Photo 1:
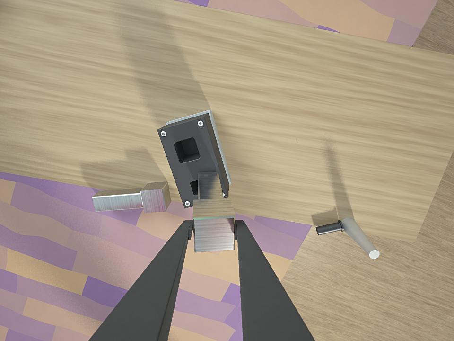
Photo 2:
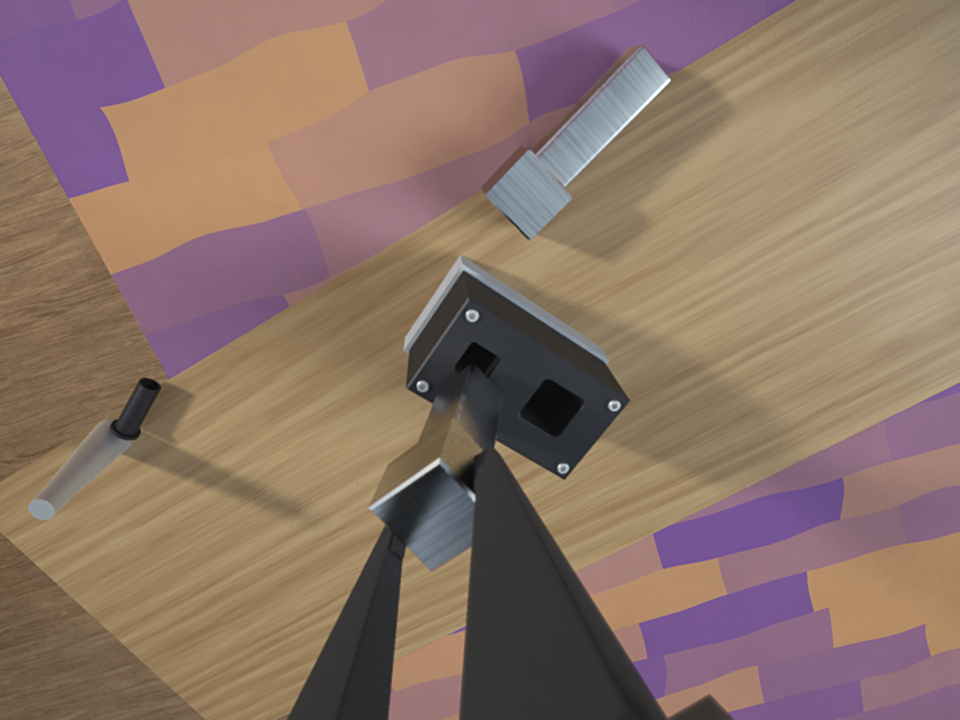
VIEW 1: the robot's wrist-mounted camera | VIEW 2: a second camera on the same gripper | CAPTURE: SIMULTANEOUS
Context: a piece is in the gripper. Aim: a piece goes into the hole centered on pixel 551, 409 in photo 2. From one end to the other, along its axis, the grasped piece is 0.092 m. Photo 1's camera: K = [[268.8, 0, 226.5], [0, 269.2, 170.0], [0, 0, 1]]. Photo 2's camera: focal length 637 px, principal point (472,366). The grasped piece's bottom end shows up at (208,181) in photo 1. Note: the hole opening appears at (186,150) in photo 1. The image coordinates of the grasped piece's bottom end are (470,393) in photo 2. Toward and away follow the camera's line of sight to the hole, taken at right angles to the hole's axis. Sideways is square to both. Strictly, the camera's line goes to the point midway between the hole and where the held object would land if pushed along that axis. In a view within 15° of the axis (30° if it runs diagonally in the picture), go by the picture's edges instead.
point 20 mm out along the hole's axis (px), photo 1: (183,155)
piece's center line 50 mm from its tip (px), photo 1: (211,205)
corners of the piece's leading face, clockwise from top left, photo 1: (198,172), (217,172), (217,189), (198,190)
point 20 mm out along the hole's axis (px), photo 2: (559,429)
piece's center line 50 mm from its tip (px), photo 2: (454,450)
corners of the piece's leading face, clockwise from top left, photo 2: (438,389), (473,363), (503,397), (468,422)
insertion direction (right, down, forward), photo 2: [-0.06, -0.38, 0.92]
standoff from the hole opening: 4 mm
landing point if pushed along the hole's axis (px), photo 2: (470,390)
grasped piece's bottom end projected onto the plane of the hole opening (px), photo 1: (208,180)
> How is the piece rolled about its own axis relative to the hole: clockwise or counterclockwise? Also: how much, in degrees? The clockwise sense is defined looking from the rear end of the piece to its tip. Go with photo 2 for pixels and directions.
clockwise, 16°
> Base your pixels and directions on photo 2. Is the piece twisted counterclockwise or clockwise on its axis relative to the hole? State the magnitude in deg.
clockwise, 16°
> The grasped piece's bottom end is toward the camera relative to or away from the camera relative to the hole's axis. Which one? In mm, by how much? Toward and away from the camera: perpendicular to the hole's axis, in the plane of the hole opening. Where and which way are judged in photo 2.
toward, 19 mm
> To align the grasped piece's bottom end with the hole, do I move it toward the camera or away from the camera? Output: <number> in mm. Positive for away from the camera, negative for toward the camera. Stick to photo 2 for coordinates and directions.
19
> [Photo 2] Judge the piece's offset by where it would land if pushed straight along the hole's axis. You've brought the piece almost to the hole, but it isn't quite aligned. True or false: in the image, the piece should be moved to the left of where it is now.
False
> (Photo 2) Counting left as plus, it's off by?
33 mm
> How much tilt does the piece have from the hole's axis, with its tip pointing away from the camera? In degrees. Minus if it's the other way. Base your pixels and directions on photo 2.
3
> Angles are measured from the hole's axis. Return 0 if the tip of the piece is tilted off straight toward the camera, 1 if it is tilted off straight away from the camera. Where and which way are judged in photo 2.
1
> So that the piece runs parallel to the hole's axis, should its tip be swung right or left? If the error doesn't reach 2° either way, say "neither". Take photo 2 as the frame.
left
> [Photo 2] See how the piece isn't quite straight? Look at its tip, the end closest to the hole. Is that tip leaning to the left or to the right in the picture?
Right
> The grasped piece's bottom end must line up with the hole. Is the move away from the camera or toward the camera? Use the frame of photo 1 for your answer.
toward
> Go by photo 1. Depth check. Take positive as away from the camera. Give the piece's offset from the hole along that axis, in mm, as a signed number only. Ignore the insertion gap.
+19
